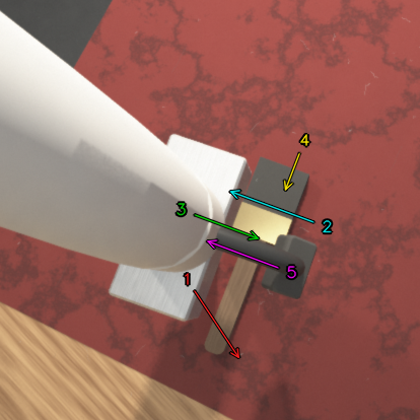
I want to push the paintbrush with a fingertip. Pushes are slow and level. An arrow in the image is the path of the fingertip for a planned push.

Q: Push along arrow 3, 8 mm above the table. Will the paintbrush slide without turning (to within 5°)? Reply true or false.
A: true
